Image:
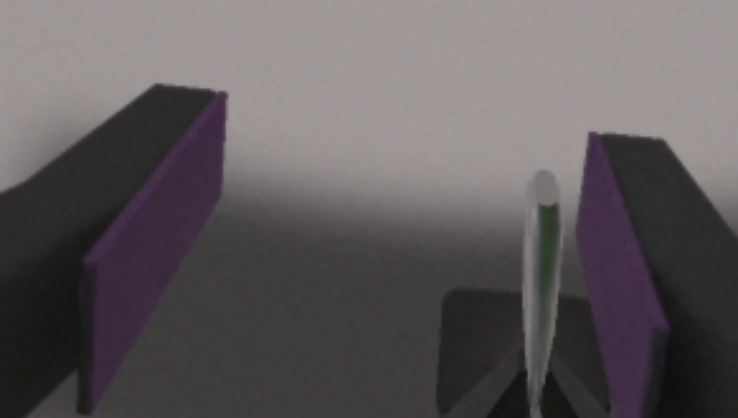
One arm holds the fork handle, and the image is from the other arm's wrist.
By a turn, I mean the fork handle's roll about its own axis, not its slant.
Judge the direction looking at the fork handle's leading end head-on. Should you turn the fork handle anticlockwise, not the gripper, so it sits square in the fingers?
No
